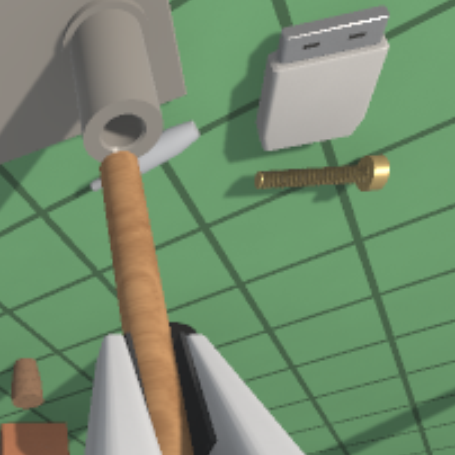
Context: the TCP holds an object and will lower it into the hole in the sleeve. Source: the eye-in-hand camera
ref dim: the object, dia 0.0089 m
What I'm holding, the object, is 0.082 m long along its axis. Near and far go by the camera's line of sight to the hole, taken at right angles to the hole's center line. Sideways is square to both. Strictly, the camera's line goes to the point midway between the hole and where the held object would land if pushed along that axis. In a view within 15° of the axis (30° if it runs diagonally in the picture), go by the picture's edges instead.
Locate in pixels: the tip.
(118, 166)

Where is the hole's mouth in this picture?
(122, 133)

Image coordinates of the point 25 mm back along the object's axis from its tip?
(132, 247)

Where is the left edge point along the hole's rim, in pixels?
(102, 139)

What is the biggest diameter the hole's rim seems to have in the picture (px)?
42

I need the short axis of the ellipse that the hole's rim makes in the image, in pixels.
31

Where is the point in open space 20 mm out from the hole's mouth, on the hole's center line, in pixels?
(134, 193)

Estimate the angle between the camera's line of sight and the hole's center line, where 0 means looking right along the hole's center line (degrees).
42

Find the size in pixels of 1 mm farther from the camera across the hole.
3.2

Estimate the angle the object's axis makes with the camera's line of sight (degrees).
43

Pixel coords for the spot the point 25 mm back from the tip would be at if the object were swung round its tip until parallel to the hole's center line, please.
(133, 249)

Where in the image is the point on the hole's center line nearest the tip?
(129, 167)

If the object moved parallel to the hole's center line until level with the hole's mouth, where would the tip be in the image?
(112, 132)

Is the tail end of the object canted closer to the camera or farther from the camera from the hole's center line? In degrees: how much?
1° closer

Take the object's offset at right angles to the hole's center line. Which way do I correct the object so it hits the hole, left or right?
right

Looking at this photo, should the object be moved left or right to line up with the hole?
It should be moved right.
